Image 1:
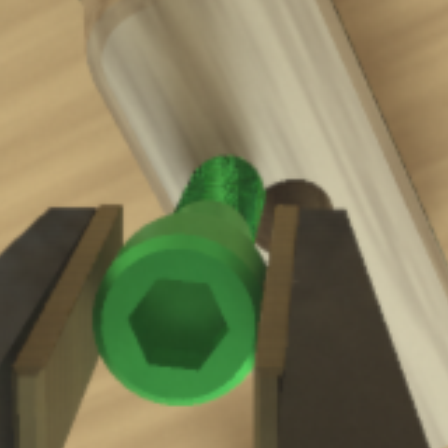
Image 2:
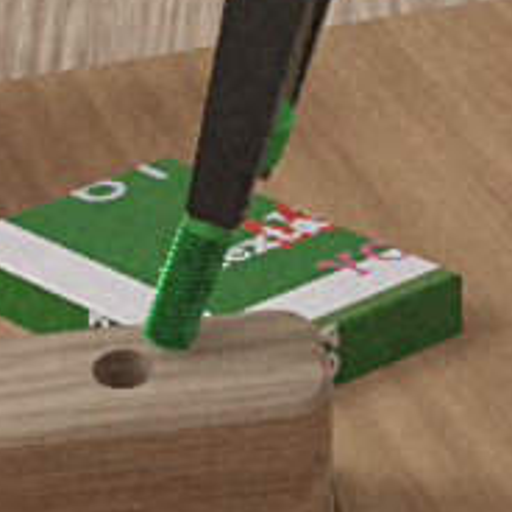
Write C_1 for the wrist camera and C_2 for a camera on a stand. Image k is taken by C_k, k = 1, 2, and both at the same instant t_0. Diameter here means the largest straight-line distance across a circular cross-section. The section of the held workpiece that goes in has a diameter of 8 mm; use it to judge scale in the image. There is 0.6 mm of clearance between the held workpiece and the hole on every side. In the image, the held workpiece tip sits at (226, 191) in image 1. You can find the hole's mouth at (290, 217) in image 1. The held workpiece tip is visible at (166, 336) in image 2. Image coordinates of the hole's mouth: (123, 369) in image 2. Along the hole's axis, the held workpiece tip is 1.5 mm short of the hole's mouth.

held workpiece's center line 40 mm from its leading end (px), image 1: (179, 320)
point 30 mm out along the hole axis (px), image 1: (353, 404)
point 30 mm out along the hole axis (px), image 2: (113, 206)
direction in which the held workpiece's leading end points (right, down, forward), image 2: [-0.22, 0.78, 0.59]
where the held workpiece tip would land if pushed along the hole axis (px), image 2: (166, 344)
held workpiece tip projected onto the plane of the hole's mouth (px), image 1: (224, 184)
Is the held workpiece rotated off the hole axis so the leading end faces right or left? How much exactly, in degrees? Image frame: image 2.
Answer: left, 20°
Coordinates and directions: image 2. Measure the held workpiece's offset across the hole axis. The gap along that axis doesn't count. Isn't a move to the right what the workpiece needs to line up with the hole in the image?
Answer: No
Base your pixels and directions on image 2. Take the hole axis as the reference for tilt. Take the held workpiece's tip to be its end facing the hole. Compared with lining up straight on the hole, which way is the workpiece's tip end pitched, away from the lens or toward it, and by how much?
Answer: Toward the lens, 6°
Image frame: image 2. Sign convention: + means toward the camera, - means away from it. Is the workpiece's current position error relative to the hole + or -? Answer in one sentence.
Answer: The error is -.
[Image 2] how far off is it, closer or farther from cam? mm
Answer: farther, 5.1 mm
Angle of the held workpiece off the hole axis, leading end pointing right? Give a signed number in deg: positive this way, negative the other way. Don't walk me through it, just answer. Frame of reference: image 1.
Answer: +7
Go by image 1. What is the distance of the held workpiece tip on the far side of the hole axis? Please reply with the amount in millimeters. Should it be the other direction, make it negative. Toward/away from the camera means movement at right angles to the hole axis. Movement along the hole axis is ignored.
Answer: -6.2
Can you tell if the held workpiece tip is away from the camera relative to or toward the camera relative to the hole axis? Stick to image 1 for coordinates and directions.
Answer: toward
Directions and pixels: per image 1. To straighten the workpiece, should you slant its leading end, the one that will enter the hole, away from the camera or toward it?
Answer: toward
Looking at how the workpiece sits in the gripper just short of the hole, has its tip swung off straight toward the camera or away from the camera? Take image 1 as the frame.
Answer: Its tip has swung 20° away from the camera.
